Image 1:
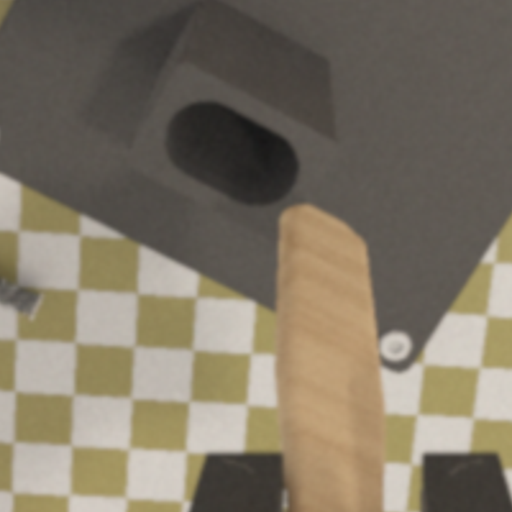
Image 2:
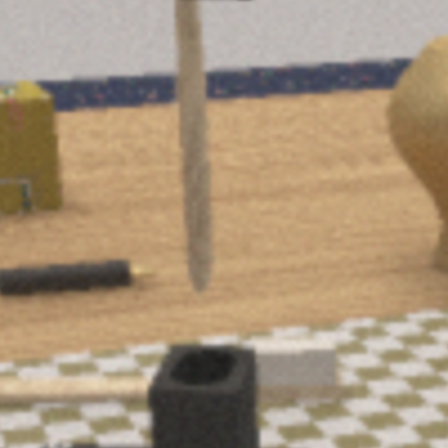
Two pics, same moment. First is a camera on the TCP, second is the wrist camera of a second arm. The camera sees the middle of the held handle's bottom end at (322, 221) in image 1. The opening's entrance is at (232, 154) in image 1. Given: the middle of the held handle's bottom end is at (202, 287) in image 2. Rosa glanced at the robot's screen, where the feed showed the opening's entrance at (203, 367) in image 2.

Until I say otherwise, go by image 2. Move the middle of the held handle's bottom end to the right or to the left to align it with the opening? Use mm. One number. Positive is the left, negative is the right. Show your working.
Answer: Leading end at (202, 287), opening at (203, 367)
Gap along the axis ≈ 11.1 mm
Pushed straight in, it lands at (205, 344)
Its miss has a component of 2.7 px to the right
Scale that way ≈ 5.44 px/mm
Offset = 2.7 / 5.44 = 0.5 mm
So: 0.5

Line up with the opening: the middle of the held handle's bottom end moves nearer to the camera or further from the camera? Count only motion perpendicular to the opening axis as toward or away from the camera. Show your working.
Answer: Image 2: leading end at (202, 287), opening at (203, 367)
Image 1: leading end at (322, 221), opening at (232, 154)
Let g be the gap along the axis, d the offset away from image 2's camera, and s the offset to the right in image 2
s ≈ 0.5 mm
In image 2 it looks 14.6 mm out along the axis: 0.94 g + 0.34 d = 14.6
In image 1 it looks 12.1 mm across the axis (right is positive): 0.99 d - 0.17 s = 12.1
Solving: g = 11.1 mm, d = 12.3 mm
So: nearer

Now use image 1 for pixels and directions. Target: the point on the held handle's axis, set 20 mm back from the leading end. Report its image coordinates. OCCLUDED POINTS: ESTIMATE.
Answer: (326, 301)

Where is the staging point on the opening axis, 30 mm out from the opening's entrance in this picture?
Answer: (215, 258)

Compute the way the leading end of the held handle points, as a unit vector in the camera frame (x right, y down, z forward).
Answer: [-0.04, -0.24, 0.97]

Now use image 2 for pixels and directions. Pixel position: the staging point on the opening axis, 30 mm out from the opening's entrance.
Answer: (194, 201)

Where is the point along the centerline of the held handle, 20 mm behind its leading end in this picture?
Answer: (196, 177)

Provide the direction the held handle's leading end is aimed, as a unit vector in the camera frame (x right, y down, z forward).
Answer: [0.00, 0.88, 0.48]

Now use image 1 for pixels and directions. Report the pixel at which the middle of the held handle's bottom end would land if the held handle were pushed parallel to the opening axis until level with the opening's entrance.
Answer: (320, 186)
